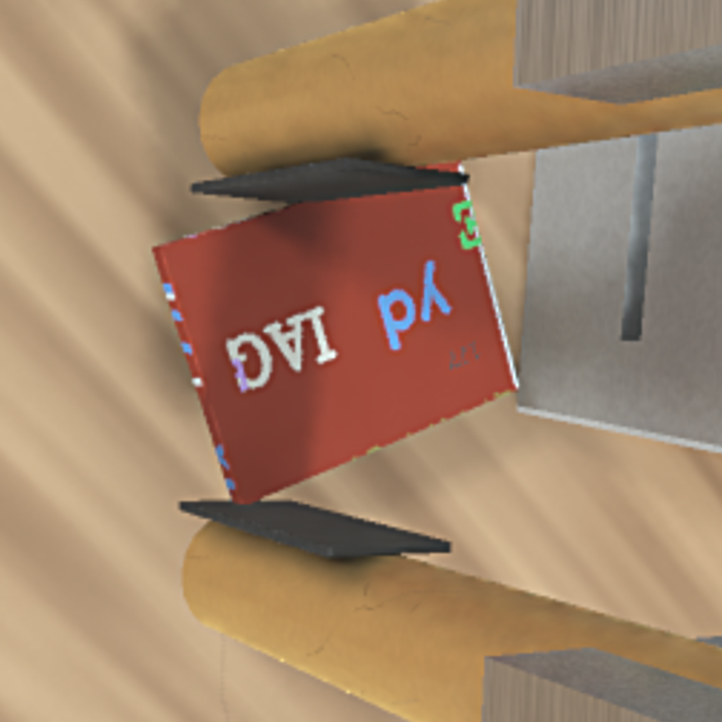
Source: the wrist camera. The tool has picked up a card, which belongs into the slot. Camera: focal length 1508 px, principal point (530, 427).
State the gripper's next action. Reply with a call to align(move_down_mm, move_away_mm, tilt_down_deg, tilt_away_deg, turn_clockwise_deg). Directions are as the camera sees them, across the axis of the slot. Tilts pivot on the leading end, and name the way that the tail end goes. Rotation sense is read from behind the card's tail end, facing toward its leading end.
align(-7.2, -7.2, -21, 3, 3)
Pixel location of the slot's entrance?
(641, 215)
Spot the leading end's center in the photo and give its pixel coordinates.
(484, 273)
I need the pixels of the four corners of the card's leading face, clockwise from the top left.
(448, 155), (459, 153), (520, 388), (508, 387)
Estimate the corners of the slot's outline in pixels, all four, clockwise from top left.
(641, 88), (662, 86), (640, 342), (620, 340)
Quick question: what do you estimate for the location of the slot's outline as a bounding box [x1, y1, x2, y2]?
[620, 86, 662, 342]
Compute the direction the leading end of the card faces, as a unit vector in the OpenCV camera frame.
[0.77, -0.34, 0.53]
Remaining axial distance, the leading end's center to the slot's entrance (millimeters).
13.1 mm
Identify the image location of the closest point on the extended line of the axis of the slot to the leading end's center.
(532, 202)
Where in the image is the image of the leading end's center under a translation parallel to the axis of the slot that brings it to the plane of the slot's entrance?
(590, 282)
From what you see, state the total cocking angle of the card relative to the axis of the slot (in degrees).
21
